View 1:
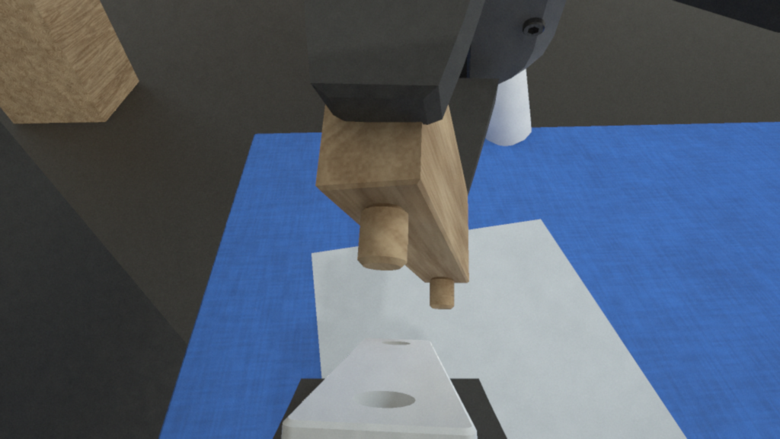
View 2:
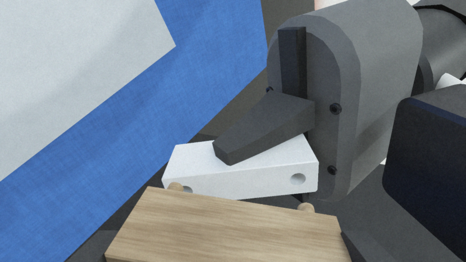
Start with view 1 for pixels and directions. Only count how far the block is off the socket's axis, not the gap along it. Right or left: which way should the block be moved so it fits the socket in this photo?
left
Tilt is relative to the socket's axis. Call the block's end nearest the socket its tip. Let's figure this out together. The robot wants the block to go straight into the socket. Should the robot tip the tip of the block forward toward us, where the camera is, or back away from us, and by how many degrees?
Back away from us, 7.0 degrees.
